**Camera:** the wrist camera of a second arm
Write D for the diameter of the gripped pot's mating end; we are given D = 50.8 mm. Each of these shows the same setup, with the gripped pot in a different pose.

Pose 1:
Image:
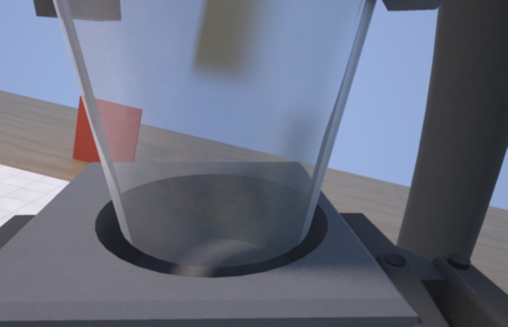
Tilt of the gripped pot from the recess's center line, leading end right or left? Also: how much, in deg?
0°
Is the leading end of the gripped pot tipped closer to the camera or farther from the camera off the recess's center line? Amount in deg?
0°
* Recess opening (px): (211, 211)

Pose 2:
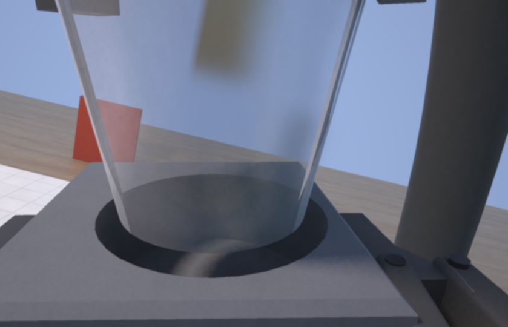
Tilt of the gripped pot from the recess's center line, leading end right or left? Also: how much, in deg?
0°
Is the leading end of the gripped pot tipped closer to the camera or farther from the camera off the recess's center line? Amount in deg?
0°
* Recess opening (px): (211, 211)

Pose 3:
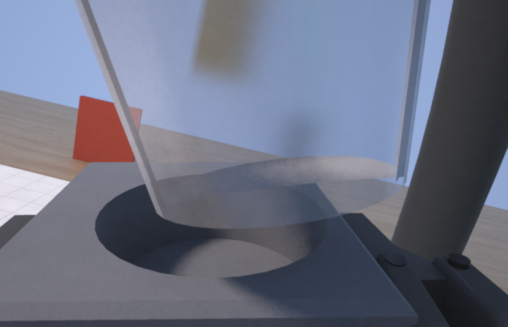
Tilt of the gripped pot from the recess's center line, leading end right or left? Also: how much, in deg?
9° right
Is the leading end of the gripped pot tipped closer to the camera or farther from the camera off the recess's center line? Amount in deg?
7° closer
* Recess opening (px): (211, 211)

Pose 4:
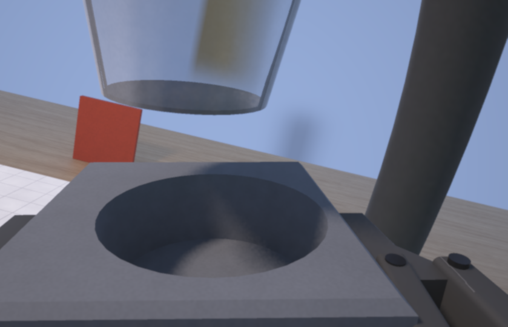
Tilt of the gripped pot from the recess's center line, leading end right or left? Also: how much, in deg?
5° left
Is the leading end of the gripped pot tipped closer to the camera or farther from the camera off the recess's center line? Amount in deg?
3° farther
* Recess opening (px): (211, 211)

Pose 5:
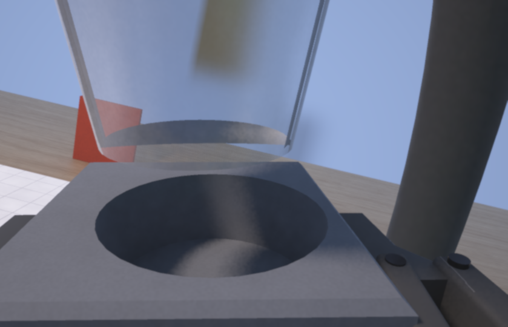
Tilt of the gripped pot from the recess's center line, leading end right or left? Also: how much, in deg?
0°
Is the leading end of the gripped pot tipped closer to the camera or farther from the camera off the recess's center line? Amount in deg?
0°
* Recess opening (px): (211, 211)
